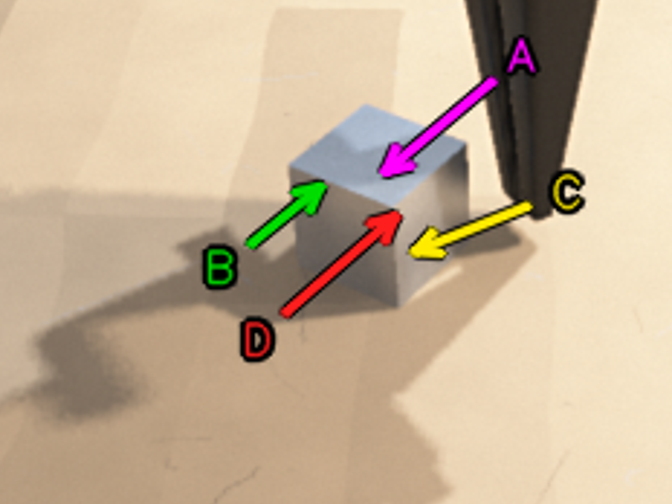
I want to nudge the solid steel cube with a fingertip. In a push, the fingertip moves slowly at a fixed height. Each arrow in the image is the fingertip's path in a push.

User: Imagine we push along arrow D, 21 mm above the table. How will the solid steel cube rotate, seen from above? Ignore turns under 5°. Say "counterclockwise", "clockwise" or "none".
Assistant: counterclockwise
